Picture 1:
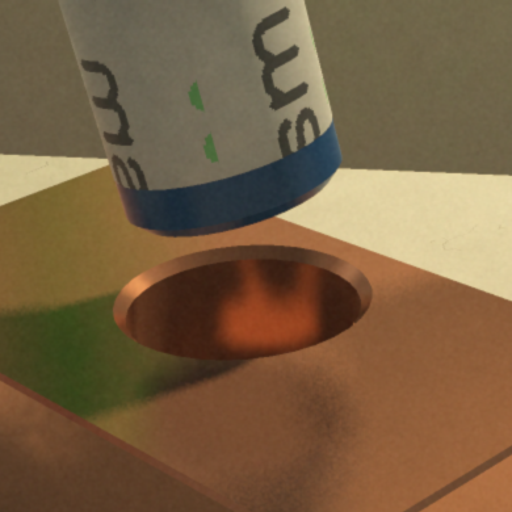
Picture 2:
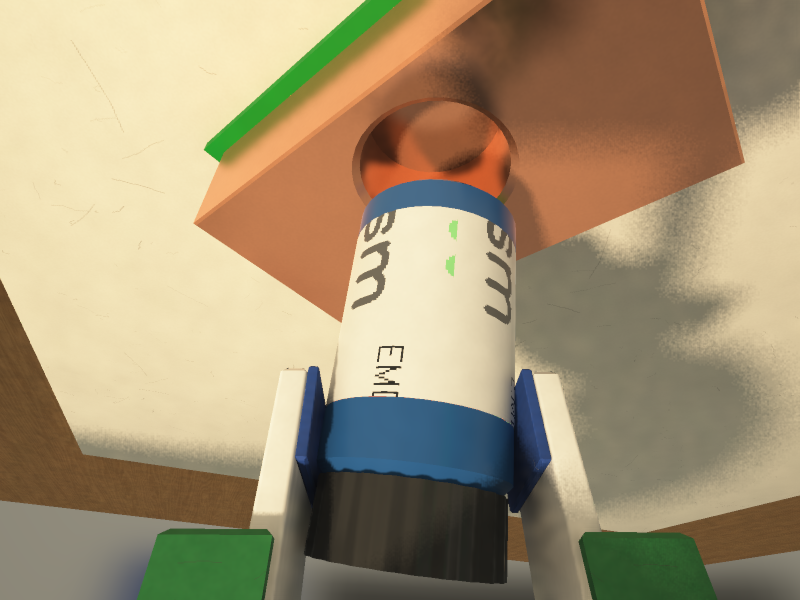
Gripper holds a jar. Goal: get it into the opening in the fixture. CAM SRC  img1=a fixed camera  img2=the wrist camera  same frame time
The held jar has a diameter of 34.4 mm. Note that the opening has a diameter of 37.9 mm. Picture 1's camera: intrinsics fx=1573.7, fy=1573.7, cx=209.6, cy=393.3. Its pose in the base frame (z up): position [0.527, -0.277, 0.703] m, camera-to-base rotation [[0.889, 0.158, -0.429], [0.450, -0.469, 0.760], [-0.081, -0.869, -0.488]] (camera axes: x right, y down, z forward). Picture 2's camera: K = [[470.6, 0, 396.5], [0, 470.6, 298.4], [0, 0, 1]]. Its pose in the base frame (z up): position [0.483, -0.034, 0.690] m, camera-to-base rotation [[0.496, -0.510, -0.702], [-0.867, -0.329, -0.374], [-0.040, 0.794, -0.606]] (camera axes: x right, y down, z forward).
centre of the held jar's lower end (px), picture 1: [236, 196]
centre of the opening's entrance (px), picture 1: [242, 298]
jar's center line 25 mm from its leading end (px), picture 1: [192, 39]
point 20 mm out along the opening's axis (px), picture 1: [232, 181]
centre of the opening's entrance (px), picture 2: [434, 175]
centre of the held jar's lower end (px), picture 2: [438, 224]
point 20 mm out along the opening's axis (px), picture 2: [435, 232]
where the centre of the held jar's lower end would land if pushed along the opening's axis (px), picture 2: [437, 174]
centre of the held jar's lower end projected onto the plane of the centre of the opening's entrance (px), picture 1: [244, 300]

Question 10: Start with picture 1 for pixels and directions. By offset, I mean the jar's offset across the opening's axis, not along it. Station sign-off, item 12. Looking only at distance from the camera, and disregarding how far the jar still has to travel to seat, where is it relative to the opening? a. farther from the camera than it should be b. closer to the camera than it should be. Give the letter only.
b

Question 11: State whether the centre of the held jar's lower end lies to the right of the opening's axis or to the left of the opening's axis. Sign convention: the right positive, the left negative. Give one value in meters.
0.0003

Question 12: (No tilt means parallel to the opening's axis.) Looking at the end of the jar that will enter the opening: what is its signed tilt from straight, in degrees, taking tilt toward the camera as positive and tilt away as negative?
4°

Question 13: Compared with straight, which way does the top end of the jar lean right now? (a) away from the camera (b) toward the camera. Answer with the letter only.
a

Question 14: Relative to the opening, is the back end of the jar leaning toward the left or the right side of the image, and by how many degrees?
Toward the left side, 11 degrees

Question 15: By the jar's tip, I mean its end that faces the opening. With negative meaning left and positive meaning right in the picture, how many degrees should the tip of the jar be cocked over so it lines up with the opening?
-11°
